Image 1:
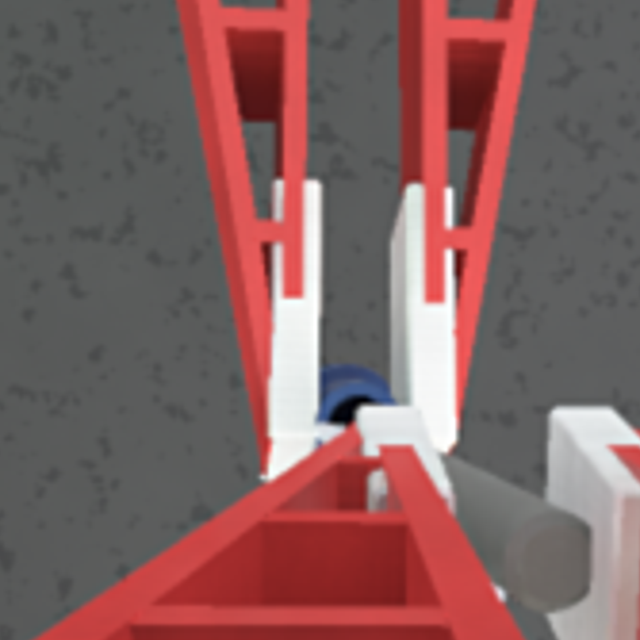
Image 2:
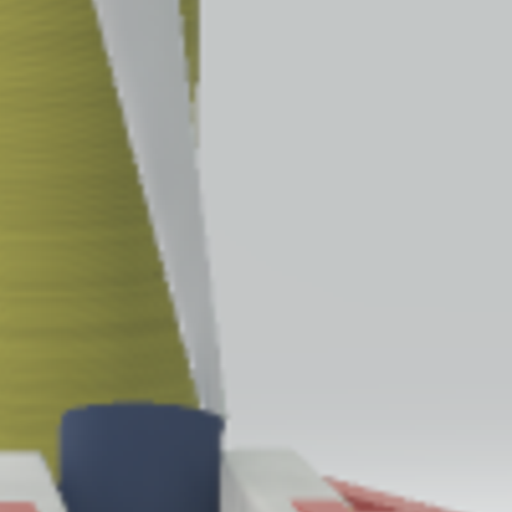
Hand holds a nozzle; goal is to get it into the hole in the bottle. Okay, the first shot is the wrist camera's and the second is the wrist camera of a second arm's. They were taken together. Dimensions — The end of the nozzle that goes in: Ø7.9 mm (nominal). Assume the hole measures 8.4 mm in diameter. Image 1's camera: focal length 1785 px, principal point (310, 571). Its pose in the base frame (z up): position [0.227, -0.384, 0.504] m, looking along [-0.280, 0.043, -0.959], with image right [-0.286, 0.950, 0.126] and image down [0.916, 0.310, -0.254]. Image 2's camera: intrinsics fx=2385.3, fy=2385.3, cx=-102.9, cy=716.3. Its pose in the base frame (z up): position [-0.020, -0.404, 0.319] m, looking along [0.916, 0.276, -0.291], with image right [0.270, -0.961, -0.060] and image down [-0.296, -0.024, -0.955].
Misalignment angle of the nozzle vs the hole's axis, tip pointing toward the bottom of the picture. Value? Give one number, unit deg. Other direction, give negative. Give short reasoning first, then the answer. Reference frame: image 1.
Tip at (318, 428)
50 mm back along its center line: (423, 488)
If it were straight, that would be at (323, 447)
The difference has a component of 41.7 px toward the bottom of the picture
At about 9.86 px/mm, that's 41.7 / 9.86 = 4.2 mm
Its tail end leans asin(4.2 / 50) = 5° that way, so its tip points toward the top of the picture
Answer: -5
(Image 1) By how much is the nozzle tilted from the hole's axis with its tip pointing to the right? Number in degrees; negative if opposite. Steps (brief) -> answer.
Tip at (318, 428)
50 mm back along its center line: (423, 488)
If it were straight, that would be at (323, 447)
The difference has a component of 100.3 px to the right
At about 9.86 px/mm, that's 100.3 / 9.86 = 10.2 mm
Its tail end leans asin(10.2 / 50) = 12° that way, so its tip points to the left
Answer: -12
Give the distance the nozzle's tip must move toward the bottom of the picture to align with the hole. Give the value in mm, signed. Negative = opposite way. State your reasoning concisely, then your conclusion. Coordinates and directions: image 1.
Tip at (318, 428), hole at (359, 427)
Gap along the axis ≈ 0.3 mm
Pushed straight in, it lands at (318, 428)
Its miss has a component of 1.2 px toward the bottom of the picture
Scale that way ≈ 7.78 px/mm
Offset = 1.2 / 7.78 = 0.2 mm
Answer: -0.2
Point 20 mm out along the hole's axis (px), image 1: (364, 433)
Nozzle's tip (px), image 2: (216, 420)
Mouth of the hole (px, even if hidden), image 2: (142, 420)
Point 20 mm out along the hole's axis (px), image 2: (153, 142)
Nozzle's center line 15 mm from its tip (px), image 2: (178, 219)
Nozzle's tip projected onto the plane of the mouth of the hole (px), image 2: (216, 425)
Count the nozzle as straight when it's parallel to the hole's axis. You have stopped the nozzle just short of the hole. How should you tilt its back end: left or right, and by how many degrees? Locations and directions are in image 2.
Right, 12°
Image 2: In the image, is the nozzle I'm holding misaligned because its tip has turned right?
Yes
